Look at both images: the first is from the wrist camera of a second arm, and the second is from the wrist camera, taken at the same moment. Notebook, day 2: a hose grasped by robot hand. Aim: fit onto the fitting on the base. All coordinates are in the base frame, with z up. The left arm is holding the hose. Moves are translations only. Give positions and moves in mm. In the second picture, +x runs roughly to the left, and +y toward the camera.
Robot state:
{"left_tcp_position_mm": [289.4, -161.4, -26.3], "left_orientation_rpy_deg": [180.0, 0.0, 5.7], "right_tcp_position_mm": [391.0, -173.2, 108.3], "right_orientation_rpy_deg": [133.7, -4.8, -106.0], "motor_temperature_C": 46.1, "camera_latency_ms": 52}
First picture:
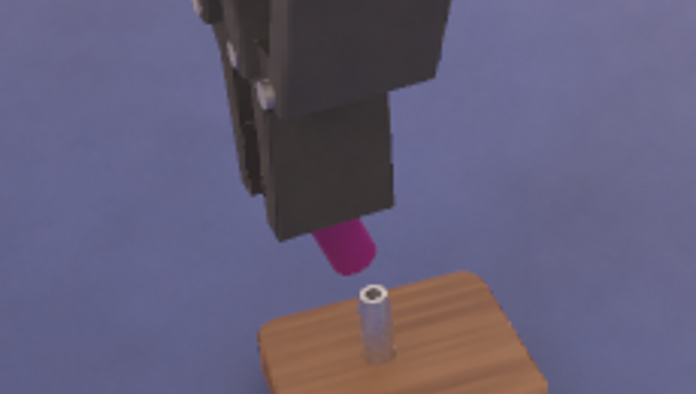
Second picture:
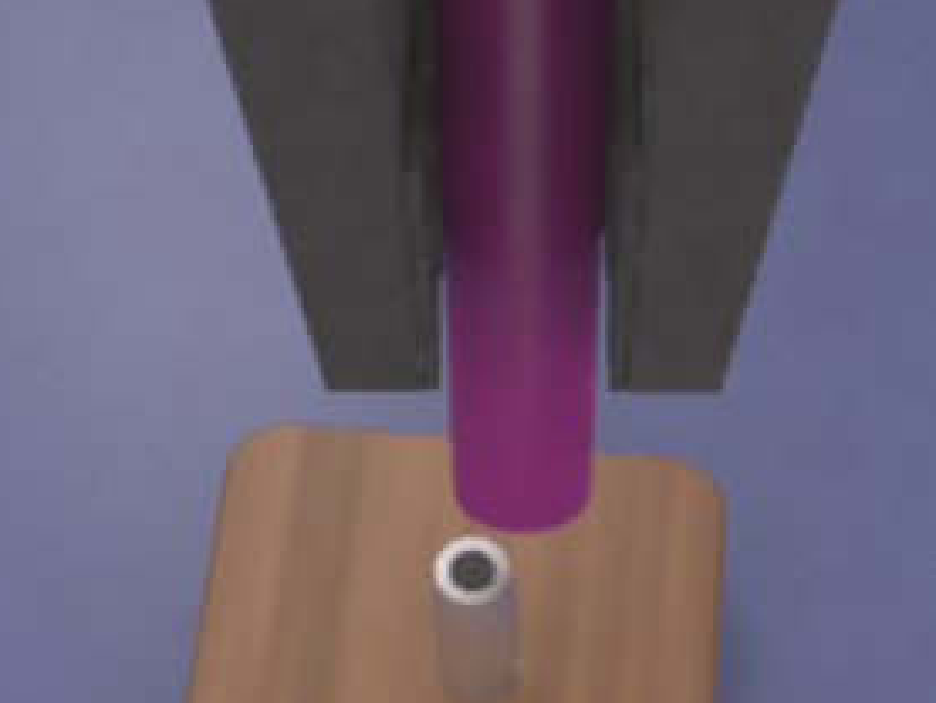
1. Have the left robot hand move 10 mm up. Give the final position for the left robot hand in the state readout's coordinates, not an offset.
[289.4, -161.4, -16.3]
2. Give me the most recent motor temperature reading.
46.1 C
